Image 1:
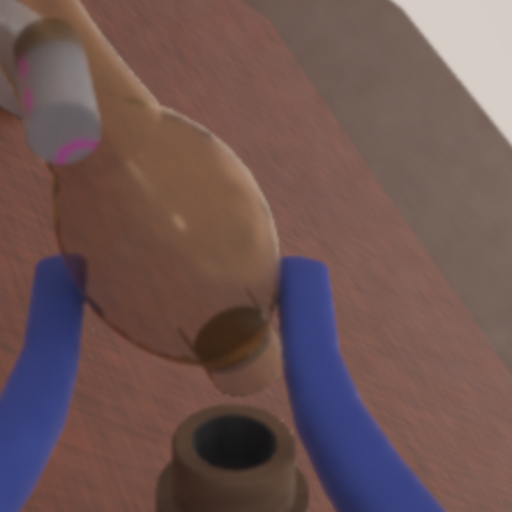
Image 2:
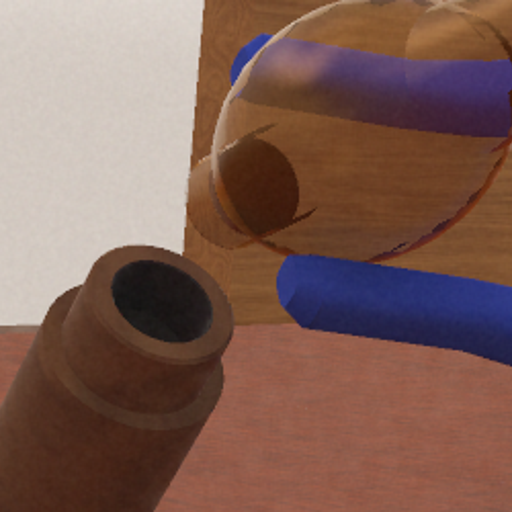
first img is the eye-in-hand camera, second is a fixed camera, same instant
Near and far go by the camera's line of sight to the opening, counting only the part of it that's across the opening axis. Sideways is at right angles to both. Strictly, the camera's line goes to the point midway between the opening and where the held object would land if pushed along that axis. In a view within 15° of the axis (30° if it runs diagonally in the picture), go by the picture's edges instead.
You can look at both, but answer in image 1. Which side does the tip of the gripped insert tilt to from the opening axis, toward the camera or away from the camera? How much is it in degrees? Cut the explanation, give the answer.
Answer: 11 degrees away
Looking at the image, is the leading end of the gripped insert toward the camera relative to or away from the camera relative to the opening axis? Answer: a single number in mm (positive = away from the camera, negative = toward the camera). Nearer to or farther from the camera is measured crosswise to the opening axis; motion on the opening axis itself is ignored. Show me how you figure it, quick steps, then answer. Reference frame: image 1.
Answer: Image 1: tip at (249, 367), opening at (234, 441)
Image 2: tip at (224, 203), opening at (162, 301)
Let g be the gap along the axis, d the offset away from image 1's camera, and s the offset to the right in image 1
s ≈ 1.5 mm
In image 1 it looks 9.1 mm out along the axis: 0.76 g + 0.65 d = 9.1
In image 2 it looks 11.3 mm out along the axis: 0.74 g - 0.29 d + 0.61 s = 11.3
Solving: g = 13.4 mm, d = -1.7 mm
Answer: -1.7
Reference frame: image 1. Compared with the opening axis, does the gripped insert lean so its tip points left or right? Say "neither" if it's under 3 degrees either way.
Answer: right
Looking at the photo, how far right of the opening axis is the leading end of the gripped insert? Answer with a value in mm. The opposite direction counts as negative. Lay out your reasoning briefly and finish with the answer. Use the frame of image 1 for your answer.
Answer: Tip at (249, 367), opening at (234, 441)
Gap along the axis ≈ 13.3 mm
Pushed straight in, it lands at (246, 450)
Its miss has a component of 12.2 px right
Scale that way ≈ 7.9 px/mm
Offset = 12.2 / 7.9 = 1.5 mm
Answer: 1.5
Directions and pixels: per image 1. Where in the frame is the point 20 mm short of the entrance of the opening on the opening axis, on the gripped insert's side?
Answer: (238, 314)
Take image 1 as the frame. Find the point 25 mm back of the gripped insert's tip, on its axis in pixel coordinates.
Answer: (161, 228)
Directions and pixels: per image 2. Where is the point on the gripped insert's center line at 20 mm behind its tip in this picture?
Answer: (340, 143)
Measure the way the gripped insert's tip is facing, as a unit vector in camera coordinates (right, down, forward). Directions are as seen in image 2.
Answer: [-0.45, 0.15, 0.88]
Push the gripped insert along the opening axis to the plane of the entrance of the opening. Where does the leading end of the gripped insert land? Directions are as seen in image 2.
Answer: (175, 292)
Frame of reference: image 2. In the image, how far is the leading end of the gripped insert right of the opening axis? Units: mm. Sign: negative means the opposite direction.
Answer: 0.8
